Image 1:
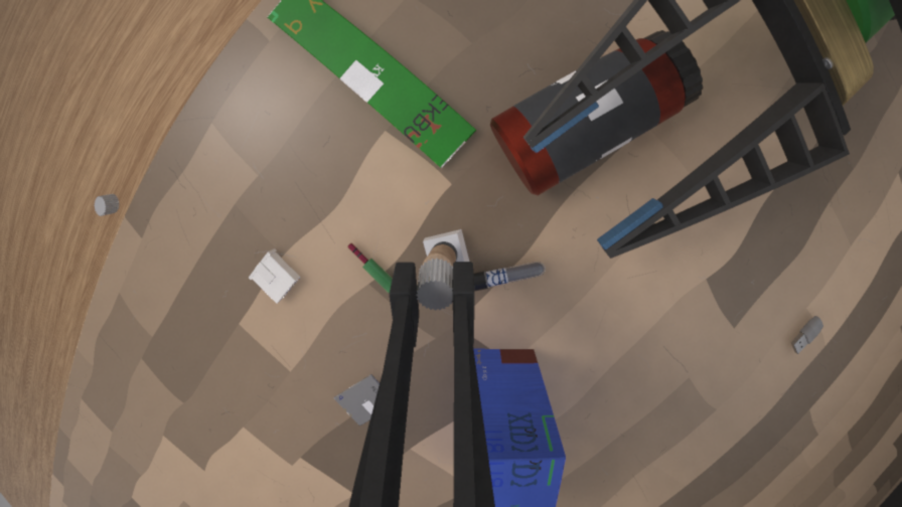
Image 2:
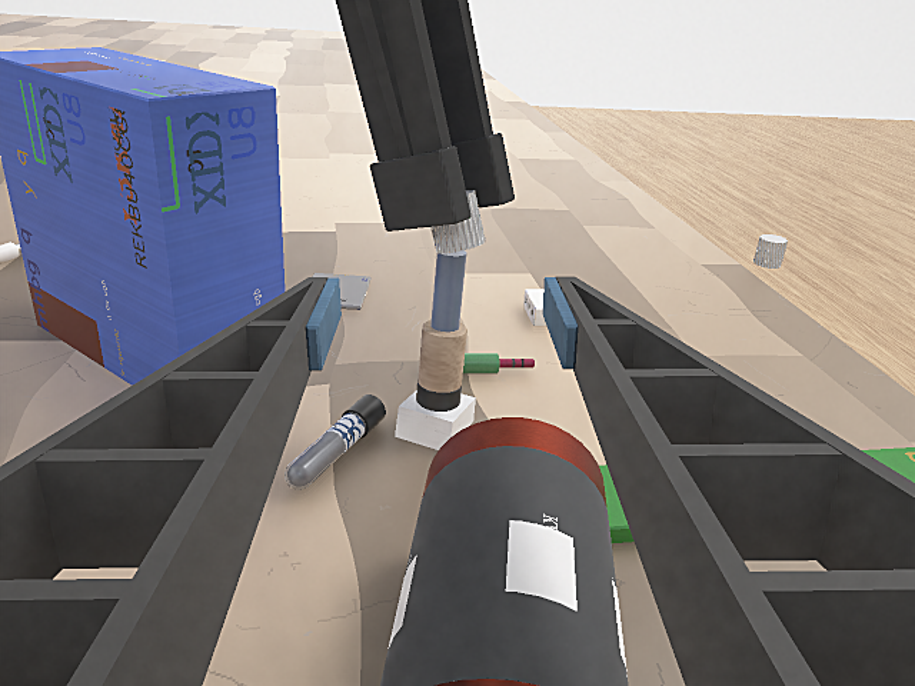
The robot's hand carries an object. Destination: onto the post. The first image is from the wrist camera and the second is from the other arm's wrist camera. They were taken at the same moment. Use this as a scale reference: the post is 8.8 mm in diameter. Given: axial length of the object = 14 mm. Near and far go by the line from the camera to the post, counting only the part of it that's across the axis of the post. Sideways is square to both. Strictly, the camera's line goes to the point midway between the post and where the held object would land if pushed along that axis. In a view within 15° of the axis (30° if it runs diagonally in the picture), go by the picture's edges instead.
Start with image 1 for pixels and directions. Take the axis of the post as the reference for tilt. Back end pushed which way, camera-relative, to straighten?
Toward the camera.
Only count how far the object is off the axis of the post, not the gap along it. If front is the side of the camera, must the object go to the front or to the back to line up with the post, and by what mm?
To the back, 7 mm.
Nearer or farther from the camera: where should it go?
farther
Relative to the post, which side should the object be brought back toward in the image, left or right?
Left
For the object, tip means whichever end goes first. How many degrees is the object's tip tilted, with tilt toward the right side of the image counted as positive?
-13°
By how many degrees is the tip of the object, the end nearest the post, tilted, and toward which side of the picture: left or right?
13° to the left
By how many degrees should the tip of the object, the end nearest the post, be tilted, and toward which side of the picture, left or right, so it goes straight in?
13° to the right
